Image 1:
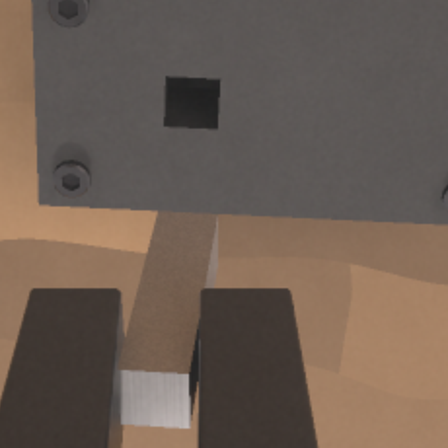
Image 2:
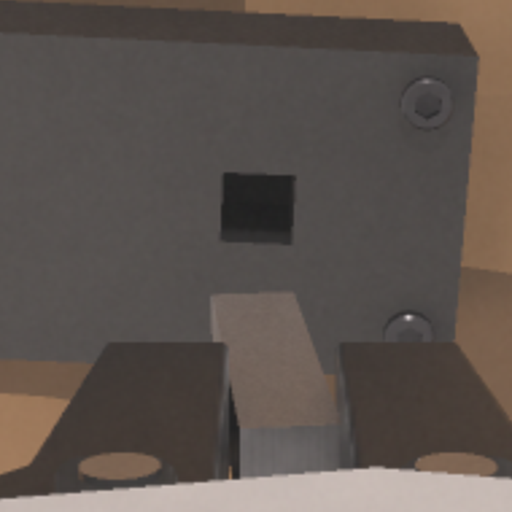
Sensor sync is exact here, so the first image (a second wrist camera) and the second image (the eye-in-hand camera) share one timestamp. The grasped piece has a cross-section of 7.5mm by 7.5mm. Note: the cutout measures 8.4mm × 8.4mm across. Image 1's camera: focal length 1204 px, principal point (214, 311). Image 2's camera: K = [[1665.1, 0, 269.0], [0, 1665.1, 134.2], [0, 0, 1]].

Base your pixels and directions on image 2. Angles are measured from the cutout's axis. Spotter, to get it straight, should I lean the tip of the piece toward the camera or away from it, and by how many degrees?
Toward the camera, 2°

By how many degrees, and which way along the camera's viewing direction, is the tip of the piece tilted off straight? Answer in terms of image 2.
2° away from the camera

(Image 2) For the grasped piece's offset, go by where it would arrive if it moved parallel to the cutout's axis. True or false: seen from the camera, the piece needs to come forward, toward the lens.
False

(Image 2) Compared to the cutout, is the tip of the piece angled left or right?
Left.

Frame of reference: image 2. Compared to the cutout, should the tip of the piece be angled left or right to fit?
Right.
